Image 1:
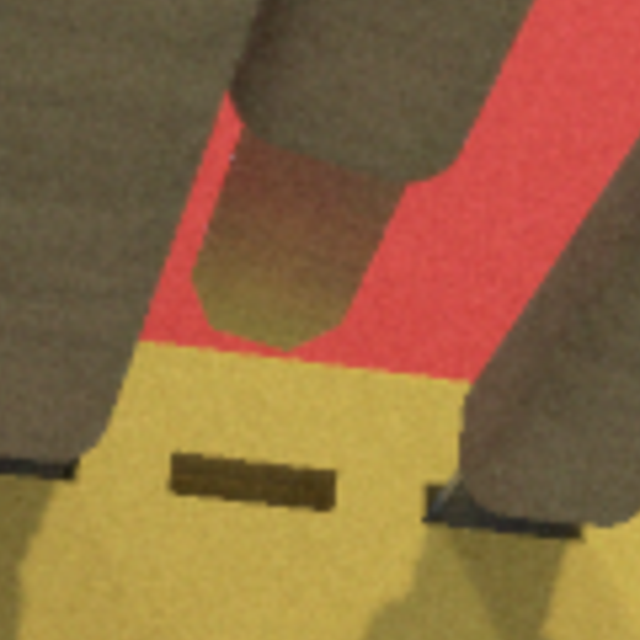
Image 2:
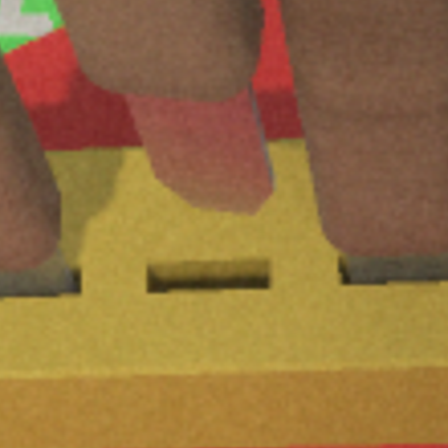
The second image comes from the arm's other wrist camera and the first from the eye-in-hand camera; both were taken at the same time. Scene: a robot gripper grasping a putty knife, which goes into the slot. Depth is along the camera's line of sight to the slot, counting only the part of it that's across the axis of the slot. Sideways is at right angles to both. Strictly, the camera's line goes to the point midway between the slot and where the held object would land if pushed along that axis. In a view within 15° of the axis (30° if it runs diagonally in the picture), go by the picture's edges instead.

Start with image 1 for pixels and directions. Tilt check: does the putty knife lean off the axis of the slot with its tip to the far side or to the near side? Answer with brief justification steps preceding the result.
Tip at (250, 336)
30 mm back along its center line: (323, 158)
If it were straight, that would be at (321, 179)
The difference has a component of 20.2 px to the far side
At about 14.67 px/mm, that's 20.2 / 14.67 = 1.4 mm
Its top leans asin(1.4 / 30) = 3° that way, so its tip points to the near side
Answer: near side
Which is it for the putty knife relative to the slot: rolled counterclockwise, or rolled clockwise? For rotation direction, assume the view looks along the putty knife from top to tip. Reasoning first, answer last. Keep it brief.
Across its tip, its midline runs from (211, 324) to (289, 348)
Matched to the slot, that would run from (210, 331) to (291, 341)
So it's rolled about 10° clockwise
Answer: clockwise
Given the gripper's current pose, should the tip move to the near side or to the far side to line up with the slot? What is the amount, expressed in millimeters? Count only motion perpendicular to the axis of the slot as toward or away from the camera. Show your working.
Image 1: tip at (250, 336), slot at (253, 482)
Image 2: tip at (224, 208), slot at (208, 275)
Let g be the gap along the axis, d the offset away from image 1's camera, and s the offset to the right in image 1
s ≈ -5.0 mm
In image 1 it looks 8.7 mm out along the axis: 0.31 g + 0.95 d + 0.03 s = 8.7
In image 2 it looks 5.6 mm out along the axis: 0.38 g - 0.77 d + 0.52 s = 5.6
Solving: g = 24.4 mm, d = 1.4 mm
Answer: 1.4 mm to the near side
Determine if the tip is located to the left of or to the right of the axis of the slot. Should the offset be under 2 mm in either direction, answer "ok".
left
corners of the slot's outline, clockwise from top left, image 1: (172, 451), (337, 470), (334, 513), (167, 493)
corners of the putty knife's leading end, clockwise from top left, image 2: (194, 201), (254, 209), (254, 215), (193, 207)
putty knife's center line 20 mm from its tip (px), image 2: (199, 130)
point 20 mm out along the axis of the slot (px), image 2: (185, 200)
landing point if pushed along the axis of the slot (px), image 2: (249, 300)
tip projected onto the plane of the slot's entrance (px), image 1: (204, 439)
